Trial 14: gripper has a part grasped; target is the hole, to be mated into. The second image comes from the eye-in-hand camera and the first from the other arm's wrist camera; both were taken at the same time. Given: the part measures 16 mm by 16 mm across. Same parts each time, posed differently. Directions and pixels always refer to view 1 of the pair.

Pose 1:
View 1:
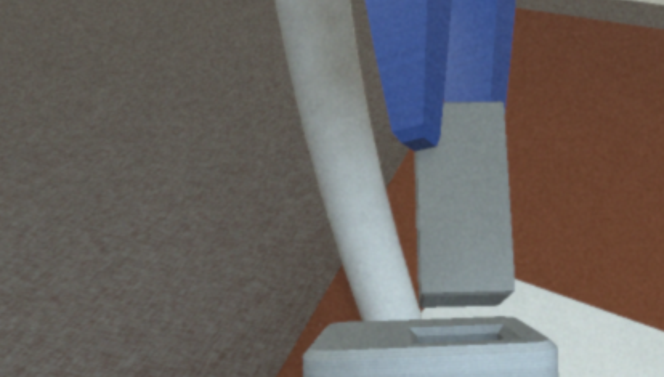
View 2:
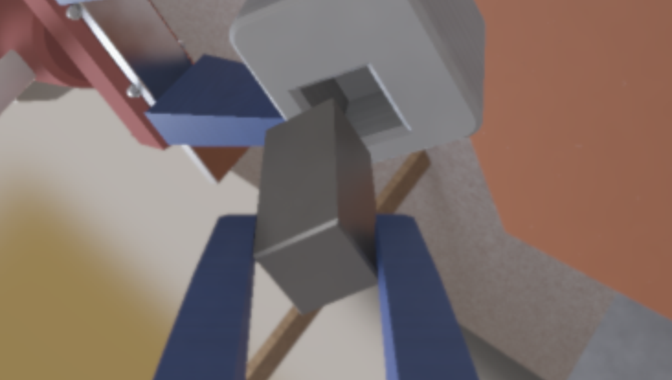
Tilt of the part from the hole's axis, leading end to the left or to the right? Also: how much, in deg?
1° right
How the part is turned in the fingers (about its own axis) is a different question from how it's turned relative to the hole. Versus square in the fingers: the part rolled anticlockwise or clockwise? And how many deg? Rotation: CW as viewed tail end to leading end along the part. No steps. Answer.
30° anticlockwise
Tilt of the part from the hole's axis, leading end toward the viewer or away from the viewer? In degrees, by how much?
14° toward
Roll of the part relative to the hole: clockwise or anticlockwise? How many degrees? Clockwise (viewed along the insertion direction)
0°
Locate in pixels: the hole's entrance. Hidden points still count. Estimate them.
(461, 332)
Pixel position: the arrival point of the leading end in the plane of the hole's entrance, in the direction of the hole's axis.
(465, 337)
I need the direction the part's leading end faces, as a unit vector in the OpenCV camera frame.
[0.03, 0.98, -0.20]

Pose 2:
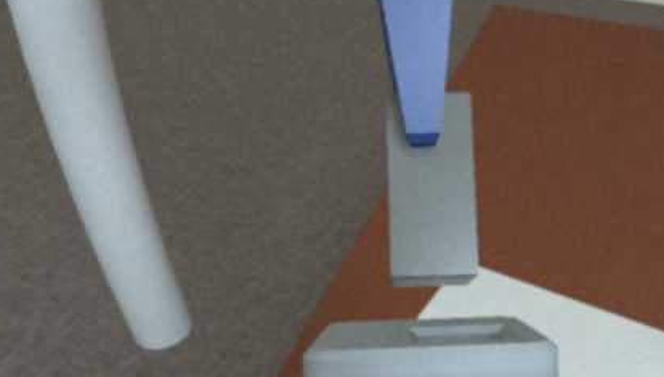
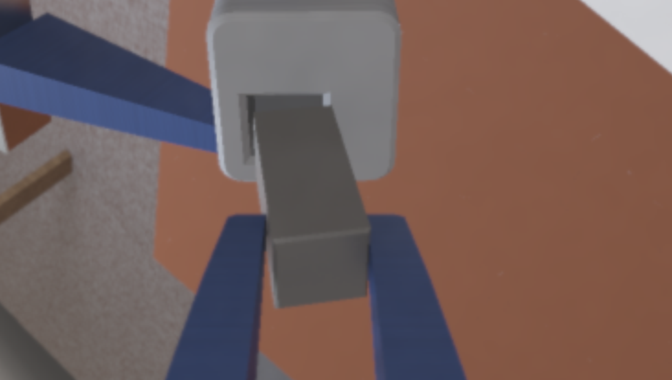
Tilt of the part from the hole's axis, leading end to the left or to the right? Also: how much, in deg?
0°
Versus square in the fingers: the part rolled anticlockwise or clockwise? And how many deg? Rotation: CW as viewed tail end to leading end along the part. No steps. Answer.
0°
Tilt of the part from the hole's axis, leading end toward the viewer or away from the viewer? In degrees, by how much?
9° toward
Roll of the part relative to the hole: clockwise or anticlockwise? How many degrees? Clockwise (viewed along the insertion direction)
1° clockwise
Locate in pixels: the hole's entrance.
(461, 332)
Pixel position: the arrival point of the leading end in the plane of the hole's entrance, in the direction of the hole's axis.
(434, 332)
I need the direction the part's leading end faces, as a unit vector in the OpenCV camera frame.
[0.03, 0.99, -0.13]

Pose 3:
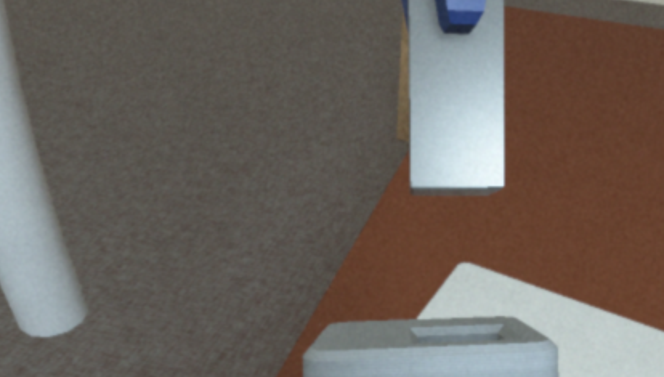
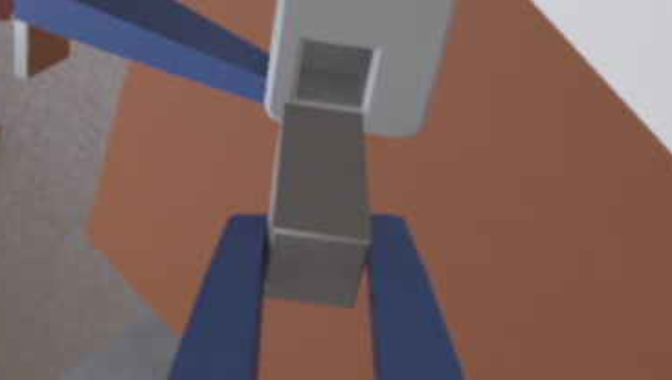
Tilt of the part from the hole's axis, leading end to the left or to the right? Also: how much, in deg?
1° left
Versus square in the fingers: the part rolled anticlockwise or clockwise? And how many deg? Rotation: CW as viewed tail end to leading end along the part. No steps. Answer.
9° clockwise
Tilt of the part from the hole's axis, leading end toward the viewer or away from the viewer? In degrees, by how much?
0°
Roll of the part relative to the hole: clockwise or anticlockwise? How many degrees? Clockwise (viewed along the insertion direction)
1° clockwise
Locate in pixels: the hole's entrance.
(461, 332)
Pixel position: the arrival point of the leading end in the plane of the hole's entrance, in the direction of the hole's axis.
(457, 336)
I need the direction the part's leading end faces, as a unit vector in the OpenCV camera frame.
[0.01, 1.00, 0.04]

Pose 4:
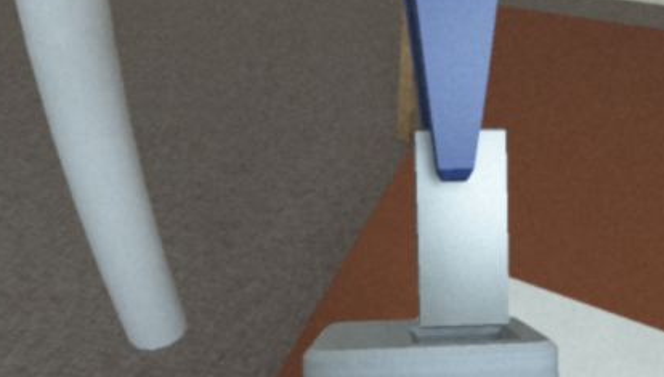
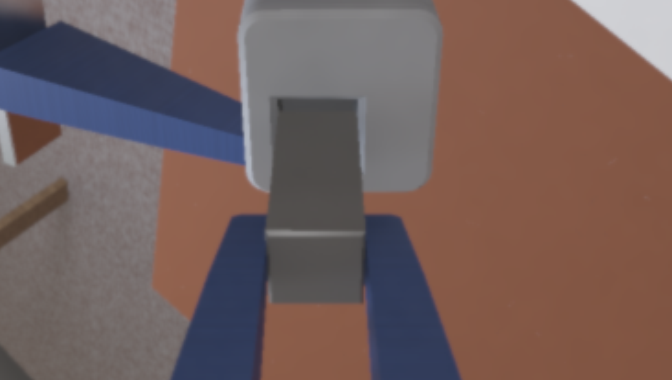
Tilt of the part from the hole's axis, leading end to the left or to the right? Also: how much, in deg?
0°
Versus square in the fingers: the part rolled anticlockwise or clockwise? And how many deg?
0°
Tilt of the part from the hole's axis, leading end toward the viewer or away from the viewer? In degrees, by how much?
1° away
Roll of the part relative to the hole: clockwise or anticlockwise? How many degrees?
0°
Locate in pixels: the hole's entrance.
(461, 332)
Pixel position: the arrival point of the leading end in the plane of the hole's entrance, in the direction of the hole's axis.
(460, 332)
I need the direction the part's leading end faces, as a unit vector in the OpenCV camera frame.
[0.03, 1.00, 0.04]

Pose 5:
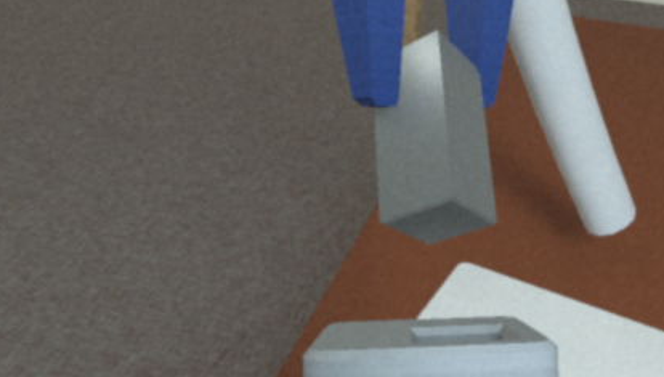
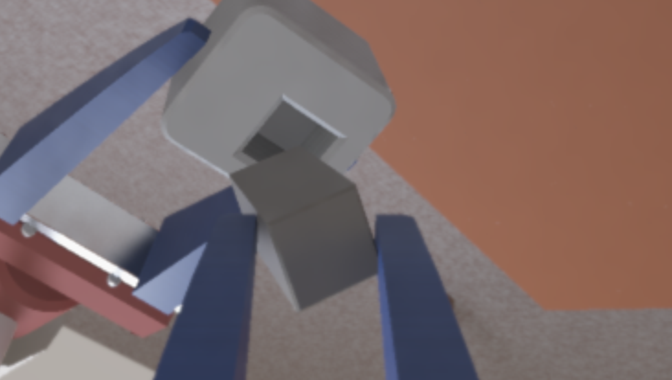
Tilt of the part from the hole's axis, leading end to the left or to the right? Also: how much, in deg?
3° right
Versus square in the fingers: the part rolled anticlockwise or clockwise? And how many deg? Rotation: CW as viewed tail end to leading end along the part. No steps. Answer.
19° anticlockwise
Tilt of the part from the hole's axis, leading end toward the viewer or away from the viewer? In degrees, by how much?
21° toward
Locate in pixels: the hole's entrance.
(461, 332)
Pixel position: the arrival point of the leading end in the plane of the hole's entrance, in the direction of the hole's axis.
(443, 335)
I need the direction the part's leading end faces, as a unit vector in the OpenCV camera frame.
[0.07, 0.94, -0.32]

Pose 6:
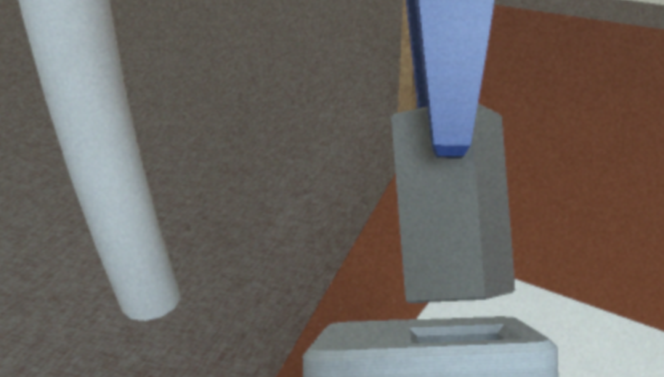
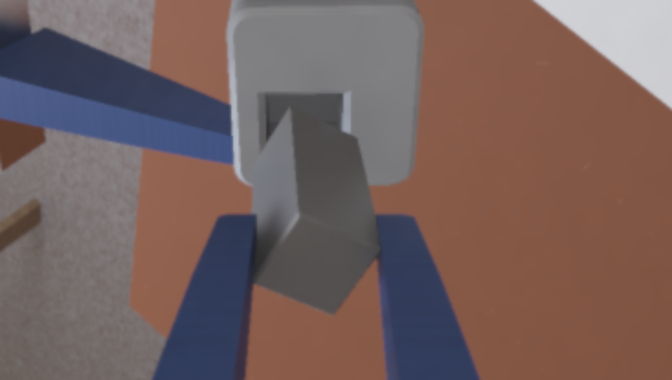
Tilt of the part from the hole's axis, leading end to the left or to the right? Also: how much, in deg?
3° right
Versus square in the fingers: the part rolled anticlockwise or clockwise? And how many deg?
30° clockwise
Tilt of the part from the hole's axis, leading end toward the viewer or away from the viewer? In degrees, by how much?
2° toward
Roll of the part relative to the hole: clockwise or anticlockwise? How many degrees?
30° clockwise
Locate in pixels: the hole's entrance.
(461, 332)
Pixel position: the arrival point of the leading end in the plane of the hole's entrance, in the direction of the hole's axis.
(463, 332)
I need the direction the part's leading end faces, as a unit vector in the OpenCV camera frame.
[0.08, 1.00, 0.00]
